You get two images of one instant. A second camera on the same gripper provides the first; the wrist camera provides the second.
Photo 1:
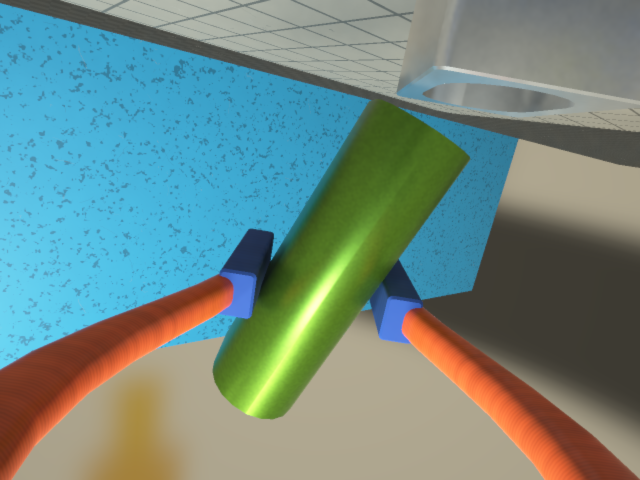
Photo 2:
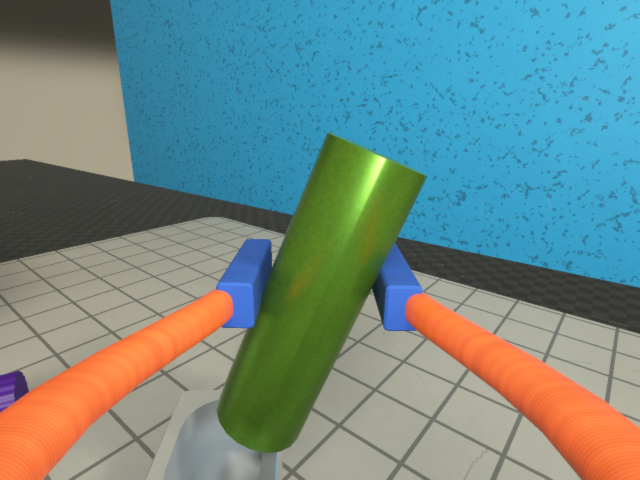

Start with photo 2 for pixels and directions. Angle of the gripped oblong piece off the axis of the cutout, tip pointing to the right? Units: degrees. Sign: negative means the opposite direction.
-21

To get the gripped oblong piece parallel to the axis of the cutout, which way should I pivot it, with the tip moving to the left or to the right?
right

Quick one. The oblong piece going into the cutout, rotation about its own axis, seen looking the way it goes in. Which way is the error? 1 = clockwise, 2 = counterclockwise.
1

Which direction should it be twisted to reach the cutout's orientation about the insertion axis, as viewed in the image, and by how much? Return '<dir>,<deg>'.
counterclockwise,4

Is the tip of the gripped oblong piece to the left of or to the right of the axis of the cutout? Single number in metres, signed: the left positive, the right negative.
-0.0123

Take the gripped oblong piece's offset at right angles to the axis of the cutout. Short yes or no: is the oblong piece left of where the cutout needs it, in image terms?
No

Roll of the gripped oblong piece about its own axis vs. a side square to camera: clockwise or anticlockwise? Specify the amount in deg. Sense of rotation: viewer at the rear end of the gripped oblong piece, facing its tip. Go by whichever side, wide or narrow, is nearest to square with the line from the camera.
anticlockwise, 8°

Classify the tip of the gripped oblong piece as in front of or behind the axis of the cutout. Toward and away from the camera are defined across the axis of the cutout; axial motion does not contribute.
behind

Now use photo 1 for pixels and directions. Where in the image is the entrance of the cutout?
(488, 99)

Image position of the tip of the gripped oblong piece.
(415, 128)

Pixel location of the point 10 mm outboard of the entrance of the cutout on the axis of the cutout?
(473, 152)

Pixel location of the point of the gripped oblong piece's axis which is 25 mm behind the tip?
(353, 222)

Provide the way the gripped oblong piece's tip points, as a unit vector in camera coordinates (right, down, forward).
[0.52, -0.81, -0.26]

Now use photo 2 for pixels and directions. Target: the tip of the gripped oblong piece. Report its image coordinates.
(263, 398)

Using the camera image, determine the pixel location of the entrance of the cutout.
(218, 446)

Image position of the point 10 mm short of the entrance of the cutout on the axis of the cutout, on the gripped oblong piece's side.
(216, 414)

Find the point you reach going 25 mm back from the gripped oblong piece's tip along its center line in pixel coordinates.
(296, 323)

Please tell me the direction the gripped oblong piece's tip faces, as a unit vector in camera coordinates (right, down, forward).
[-0.39, 0.88, 0.27]

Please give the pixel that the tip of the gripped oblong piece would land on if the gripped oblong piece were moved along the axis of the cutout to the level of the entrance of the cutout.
(264, 419)

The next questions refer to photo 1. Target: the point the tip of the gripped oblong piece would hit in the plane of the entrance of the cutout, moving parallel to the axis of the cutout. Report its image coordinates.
(423, 94)

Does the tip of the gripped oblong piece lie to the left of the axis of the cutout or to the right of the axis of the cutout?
left

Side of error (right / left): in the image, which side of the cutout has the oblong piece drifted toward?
Left
